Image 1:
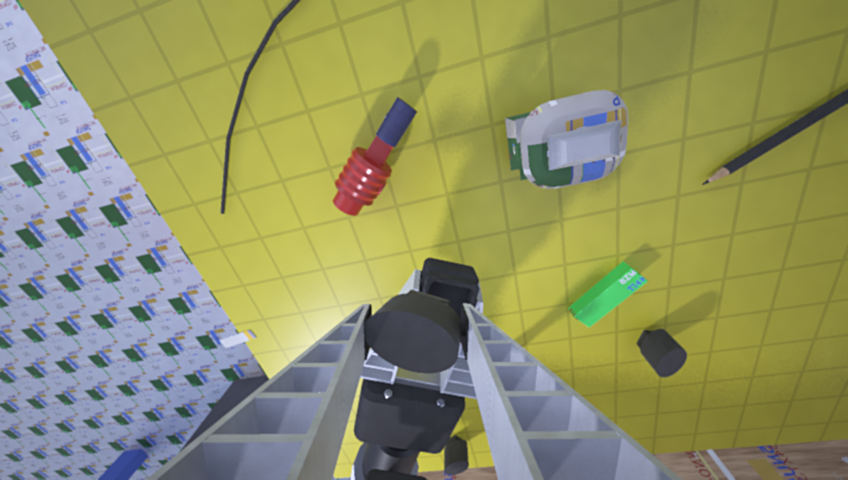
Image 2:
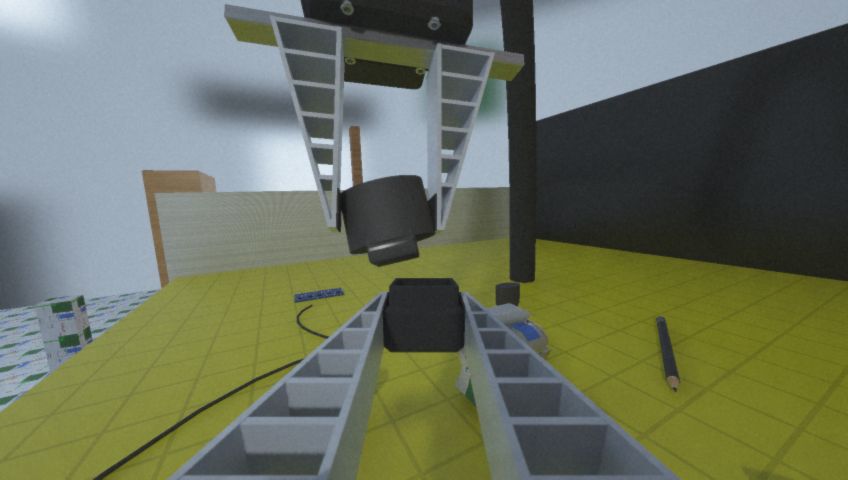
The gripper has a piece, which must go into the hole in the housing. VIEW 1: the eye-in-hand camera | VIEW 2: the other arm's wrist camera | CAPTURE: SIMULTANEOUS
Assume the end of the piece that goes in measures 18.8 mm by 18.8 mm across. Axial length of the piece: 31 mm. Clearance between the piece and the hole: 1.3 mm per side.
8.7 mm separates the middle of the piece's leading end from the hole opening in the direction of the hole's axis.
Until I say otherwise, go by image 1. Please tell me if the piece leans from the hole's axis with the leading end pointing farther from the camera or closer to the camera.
Farther

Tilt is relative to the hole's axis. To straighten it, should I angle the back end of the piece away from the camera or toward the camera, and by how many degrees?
Away from the camera, 13 degrees

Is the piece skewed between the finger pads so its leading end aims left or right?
Right

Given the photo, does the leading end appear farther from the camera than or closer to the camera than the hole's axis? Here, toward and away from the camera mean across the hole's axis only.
Closer

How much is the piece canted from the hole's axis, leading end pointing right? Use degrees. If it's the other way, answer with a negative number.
10

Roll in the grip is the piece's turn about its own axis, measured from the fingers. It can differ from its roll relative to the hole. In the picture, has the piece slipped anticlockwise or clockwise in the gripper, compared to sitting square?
clockwise

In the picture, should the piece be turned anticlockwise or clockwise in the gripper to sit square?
anticlockwise
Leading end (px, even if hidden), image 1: (425, 313)
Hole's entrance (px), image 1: (447, 305)
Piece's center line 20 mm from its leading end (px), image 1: (416, 330)
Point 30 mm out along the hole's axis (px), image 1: (454, 343)
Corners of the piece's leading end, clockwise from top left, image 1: (411, 289), (448, 300), (439, 337), (402, 325)
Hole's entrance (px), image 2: (423, 281)
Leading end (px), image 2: (396, 260)
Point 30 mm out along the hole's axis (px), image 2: (423, 207)
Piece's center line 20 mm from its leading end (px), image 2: (386, 213)
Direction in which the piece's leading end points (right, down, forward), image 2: [0.23, 0.96, -0.17]
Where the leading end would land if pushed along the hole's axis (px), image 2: (396, 282)
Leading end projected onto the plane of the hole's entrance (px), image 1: (425, 303)

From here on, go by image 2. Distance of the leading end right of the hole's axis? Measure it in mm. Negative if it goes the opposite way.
-11.0

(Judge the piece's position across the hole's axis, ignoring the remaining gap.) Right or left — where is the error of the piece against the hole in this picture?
Left
